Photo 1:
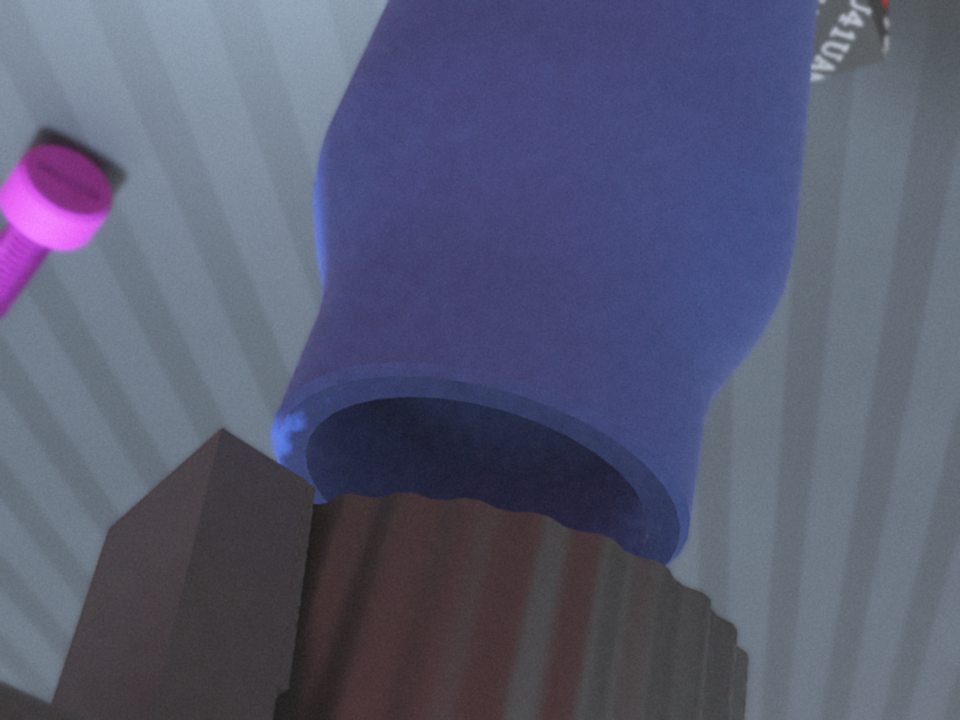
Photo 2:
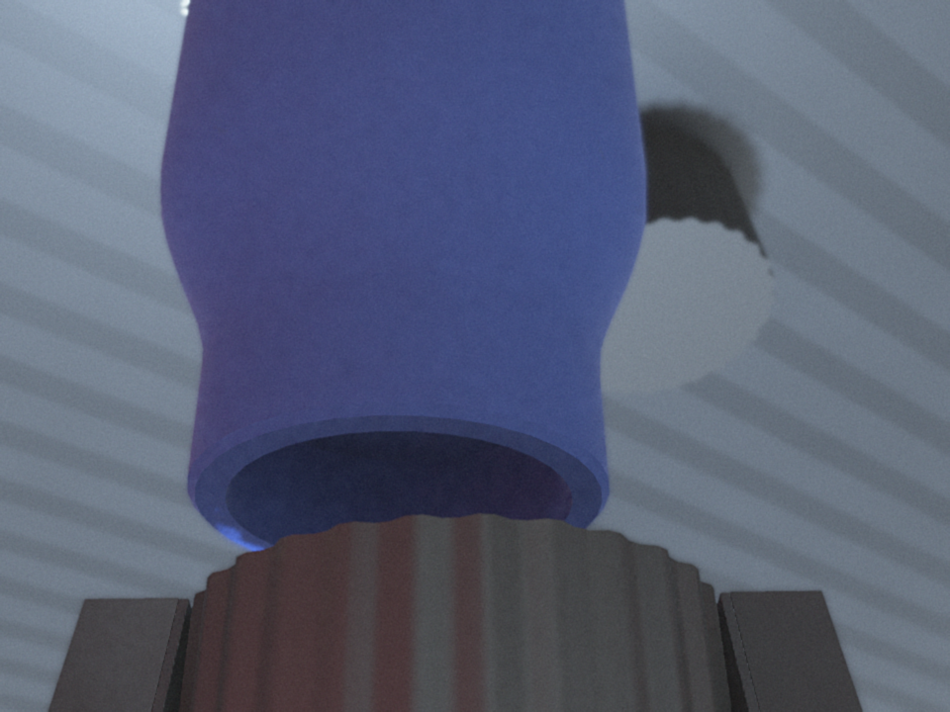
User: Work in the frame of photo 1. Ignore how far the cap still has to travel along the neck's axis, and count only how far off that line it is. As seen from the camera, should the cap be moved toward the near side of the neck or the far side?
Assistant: near

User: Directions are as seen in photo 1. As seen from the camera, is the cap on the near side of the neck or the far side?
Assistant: far

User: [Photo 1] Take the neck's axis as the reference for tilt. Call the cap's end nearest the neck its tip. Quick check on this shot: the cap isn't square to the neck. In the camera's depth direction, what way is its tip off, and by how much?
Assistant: Away from the camera, 2°

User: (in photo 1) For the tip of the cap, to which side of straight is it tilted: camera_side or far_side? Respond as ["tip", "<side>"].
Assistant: ["tip", "far_side"]

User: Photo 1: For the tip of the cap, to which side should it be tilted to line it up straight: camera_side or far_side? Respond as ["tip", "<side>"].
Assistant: ["tip", "camera_side"]

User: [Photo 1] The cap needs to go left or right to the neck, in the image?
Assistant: Left

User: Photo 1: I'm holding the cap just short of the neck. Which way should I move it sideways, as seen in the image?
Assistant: Left.
